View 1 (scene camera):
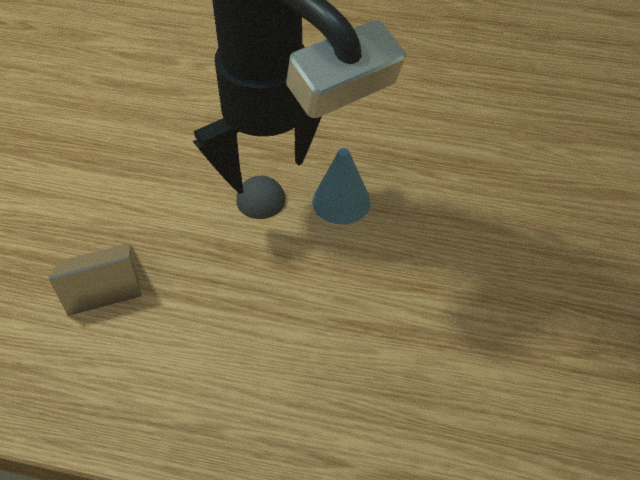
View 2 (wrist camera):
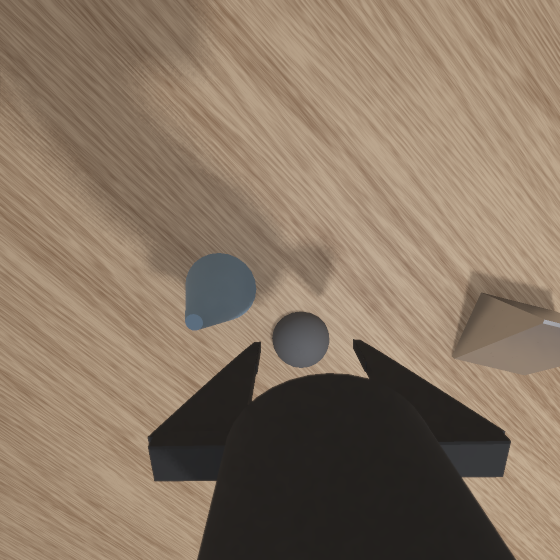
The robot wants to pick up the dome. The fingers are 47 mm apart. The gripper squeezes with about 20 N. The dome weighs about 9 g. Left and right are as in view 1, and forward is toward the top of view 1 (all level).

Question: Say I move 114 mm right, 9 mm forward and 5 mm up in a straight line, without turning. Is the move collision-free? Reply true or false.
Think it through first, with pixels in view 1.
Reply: Path of the gripper's tip: (269, 177) to (426, 163)
Height above the table: 43 mm to 48 mm
After 24 mm, a finger hits the cone at (335, 158).
Answer: false
